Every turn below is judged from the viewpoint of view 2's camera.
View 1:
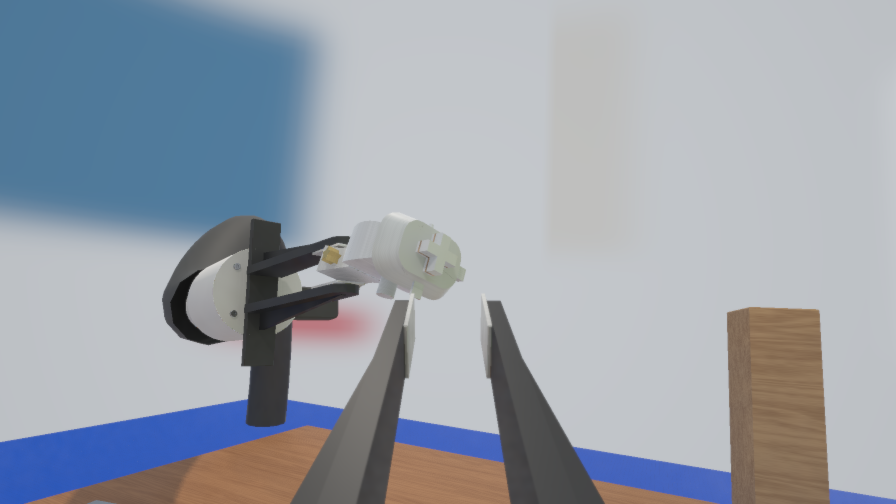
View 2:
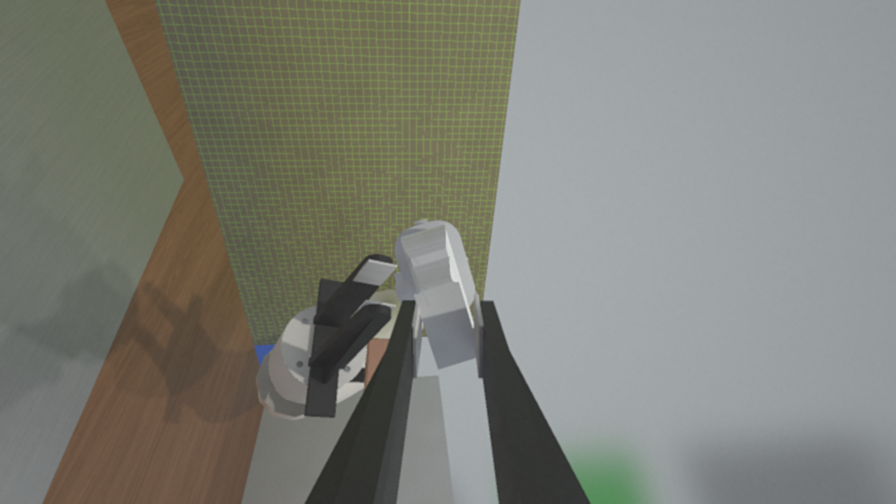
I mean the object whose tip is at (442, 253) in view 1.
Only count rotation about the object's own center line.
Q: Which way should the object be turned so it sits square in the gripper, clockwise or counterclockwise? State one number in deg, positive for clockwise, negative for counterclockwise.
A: +16
